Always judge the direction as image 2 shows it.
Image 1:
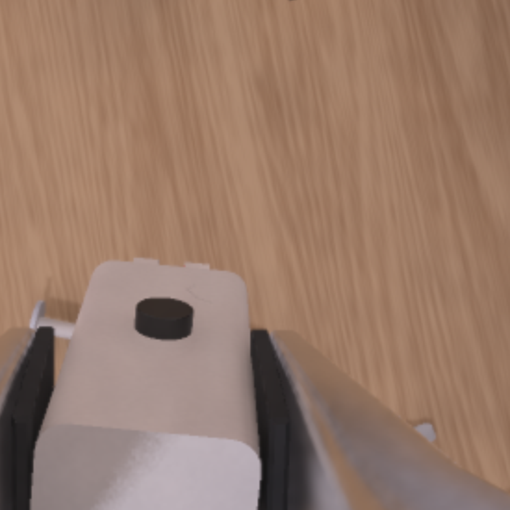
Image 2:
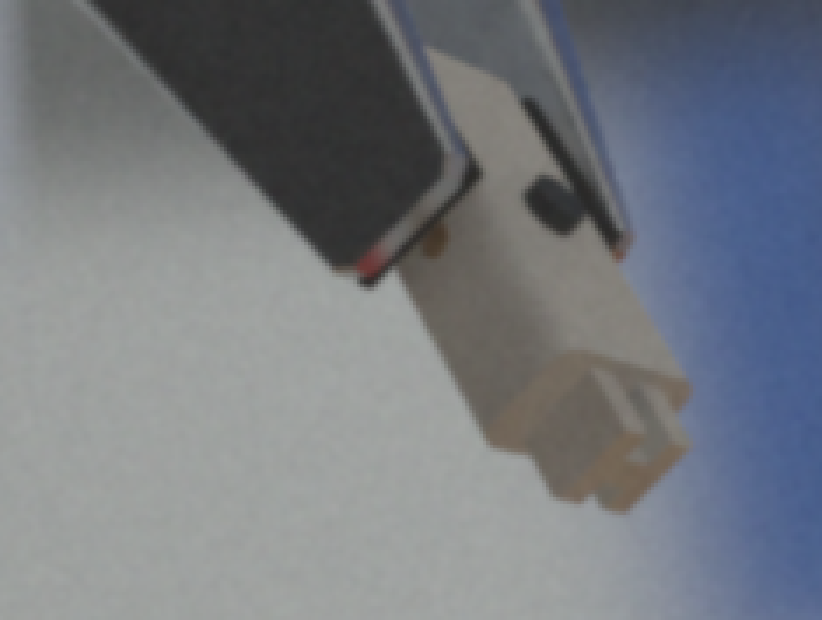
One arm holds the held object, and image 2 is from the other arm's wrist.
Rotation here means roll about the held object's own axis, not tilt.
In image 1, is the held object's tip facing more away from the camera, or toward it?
Away
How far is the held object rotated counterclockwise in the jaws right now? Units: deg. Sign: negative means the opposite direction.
4
